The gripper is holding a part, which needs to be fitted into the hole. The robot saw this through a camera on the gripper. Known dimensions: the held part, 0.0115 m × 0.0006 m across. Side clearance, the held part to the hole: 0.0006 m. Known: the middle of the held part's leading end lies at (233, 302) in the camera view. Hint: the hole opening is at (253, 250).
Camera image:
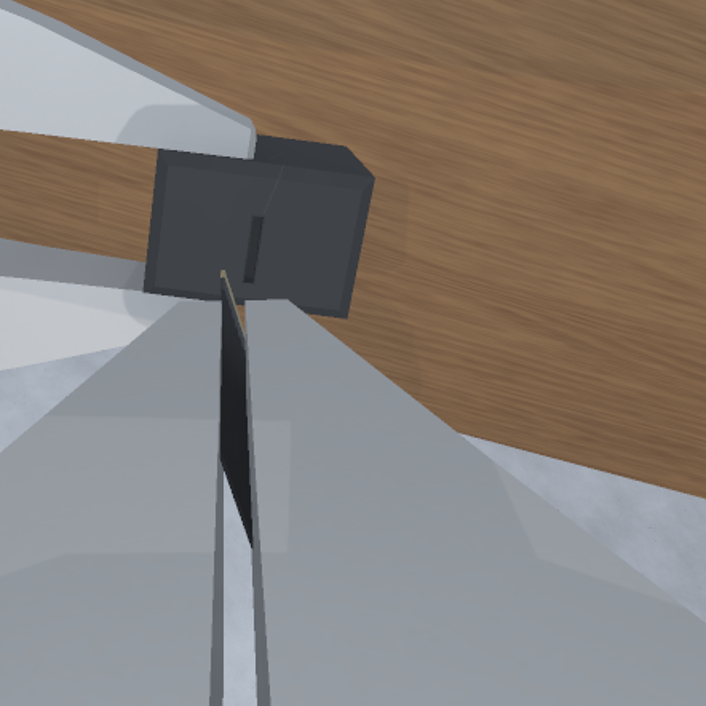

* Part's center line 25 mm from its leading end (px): (234, 362)
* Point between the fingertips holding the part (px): (234, 353)
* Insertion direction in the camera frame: [0.03, -0.34, 0.94]
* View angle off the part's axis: 19 deg
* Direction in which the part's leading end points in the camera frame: [0.03, -0.34, 0.94]
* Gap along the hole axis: 20.7 mm
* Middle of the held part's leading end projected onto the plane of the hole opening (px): (233, 266)
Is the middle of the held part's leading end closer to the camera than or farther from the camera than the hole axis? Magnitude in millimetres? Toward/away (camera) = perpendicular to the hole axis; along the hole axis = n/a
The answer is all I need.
2.8 mm farther
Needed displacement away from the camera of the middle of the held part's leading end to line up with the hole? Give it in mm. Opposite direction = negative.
-2.8
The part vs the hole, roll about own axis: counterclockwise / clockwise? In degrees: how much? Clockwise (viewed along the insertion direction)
25 deg counterclockwise
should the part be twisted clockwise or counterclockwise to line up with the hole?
clockwise
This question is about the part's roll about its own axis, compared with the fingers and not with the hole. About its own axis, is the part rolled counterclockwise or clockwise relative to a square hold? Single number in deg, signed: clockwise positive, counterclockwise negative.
-16
